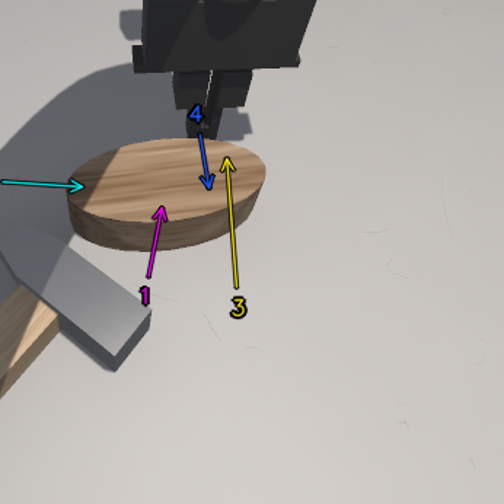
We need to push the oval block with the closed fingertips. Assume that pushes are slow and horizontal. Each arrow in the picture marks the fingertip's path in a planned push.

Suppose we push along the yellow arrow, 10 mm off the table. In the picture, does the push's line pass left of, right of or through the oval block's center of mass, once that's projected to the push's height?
Right of it

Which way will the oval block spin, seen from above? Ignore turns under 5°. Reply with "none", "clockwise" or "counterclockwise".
counterclockwise
